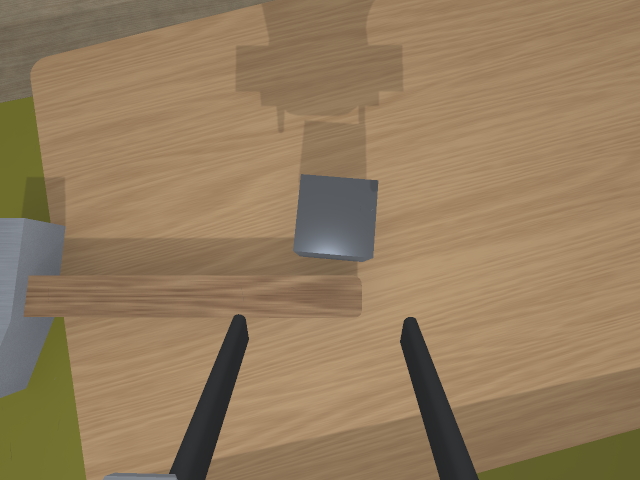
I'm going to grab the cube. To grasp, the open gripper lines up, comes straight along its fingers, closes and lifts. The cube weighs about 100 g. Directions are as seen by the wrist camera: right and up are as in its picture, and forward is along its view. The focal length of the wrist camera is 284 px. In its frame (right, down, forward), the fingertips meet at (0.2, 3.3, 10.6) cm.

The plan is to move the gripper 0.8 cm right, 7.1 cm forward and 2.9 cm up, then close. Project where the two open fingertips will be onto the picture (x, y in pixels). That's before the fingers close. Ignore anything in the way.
(289, 246) and (381, 247)

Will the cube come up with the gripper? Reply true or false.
true
